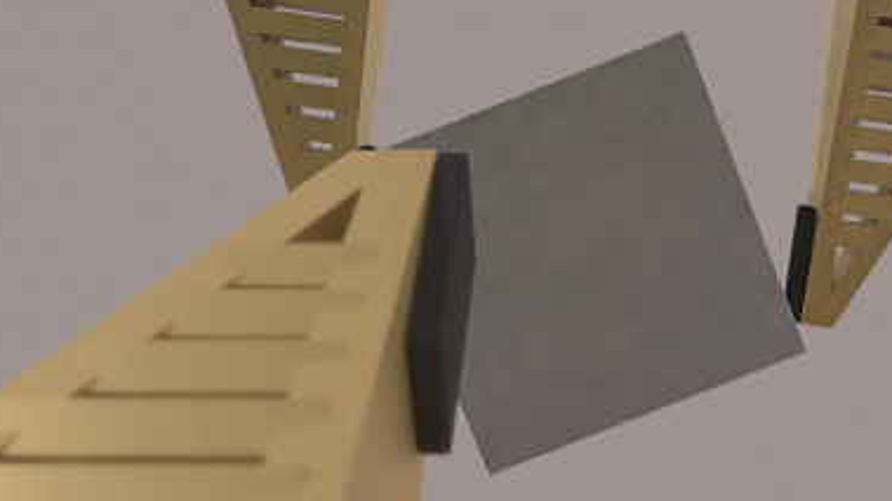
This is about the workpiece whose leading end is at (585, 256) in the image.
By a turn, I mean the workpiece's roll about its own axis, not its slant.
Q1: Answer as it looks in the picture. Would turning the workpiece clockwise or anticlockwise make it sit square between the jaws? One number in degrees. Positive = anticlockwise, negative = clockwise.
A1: -29

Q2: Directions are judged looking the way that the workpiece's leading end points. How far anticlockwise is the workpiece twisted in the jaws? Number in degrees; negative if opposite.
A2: -29

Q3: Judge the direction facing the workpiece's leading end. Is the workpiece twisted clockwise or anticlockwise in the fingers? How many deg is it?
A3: 29° anticlockwise
